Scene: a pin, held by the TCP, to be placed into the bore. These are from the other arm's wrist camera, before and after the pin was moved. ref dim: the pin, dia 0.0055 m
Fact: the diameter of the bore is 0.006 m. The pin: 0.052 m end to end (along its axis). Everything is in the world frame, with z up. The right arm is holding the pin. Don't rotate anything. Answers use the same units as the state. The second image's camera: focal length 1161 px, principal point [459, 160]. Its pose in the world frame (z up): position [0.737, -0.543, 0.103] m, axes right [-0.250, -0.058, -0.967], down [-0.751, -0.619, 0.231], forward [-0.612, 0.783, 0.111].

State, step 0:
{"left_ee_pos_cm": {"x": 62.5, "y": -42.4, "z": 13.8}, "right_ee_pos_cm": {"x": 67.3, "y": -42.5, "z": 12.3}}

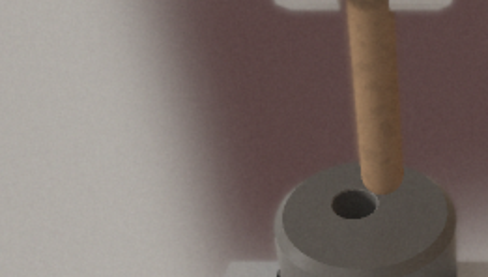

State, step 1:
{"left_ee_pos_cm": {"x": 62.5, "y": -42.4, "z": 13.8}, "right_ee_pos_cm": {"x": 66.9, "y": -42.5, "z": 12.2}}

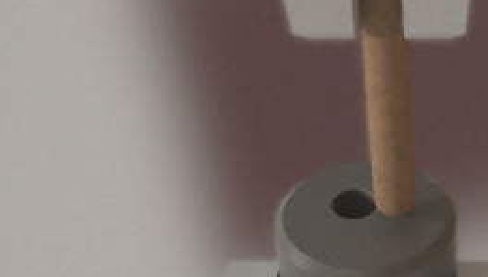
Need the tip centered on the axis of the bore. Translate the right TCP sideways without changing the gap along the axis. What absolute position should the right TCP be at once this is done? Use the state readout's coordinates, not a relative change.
{"x": 67.0, "y": -42.3, "z": 12.7}
